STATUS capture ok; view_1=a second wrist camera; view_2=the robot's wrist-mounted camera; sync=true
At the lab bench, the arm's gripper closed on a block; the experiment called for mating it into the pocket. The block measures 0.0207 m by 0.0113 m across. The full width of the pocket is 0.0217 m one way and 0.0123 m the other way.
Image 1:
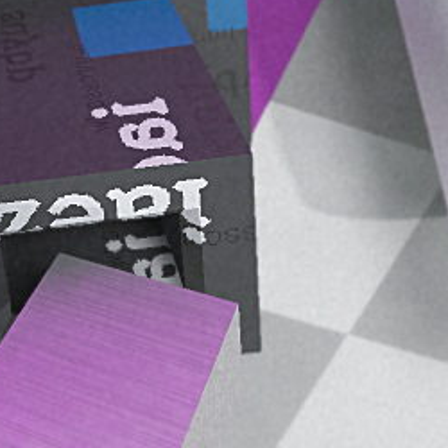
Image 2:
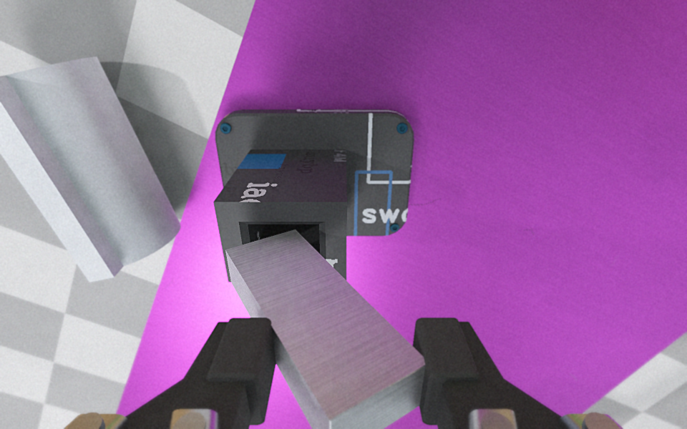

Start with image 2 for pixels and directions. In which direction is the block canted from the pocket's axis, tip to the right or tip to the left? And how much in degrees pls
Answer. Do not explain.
Left, 30°
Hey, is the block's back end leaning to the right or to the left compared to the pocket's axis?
Right
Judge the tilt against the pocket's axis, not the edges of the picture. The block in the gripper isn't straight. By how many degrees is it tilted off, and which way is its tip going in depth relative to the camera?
12°, tip away from the camera
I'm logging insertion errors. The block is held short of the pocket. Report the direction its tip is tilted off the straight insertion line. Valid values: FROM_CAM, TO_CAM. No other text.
FROM_CAM
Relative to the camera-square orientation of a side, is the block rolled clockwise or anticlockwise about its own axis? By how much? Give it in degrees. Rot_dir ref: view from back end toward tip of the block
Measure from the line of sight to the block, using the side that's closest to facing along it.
Clockwise, 24°
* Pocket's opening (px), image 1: (96, 276)
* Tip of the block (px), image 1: (148, 315)
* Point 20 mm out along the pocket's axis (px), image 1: (126, 418)
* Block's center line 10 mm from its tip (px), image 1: (115, 382)
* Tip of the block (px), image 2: (263, 255)
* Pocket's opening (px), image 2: (283, 244)
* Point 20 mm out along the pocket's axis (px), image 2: (272, 286)
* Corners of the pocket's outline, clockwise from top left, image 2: (246, 227), (318, 227), (319, 261), (251, 261)
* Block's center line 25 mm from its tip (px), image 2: (301, 305)
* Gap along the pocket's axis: 6.6 mm
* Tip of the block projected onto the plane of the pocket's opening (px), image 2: (267, 243)
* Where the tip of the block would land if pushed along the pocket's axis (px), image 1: (137, 274)
